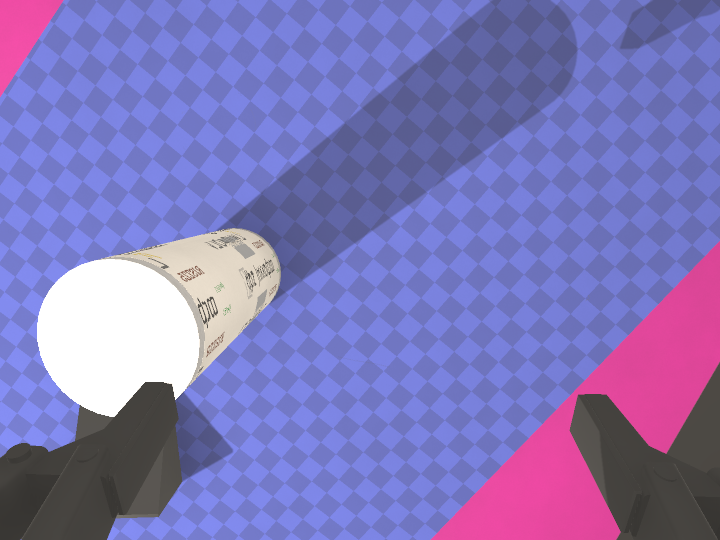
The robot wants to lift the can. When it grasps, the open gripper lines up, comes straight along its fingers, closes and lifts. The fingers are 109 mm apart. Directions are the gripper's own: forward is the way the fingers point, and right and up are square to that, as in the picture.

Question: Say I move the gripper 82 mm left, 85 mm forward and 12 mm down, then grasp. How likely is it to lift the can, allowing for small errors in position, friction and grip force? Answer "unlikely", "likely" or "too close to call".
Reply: likely

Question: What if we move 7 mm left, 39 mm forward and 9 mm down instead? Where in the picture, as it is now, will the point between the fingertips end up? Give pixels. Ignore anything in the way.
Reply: (353, 354)

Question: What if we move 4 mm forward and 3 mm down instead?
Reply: (372, 405)
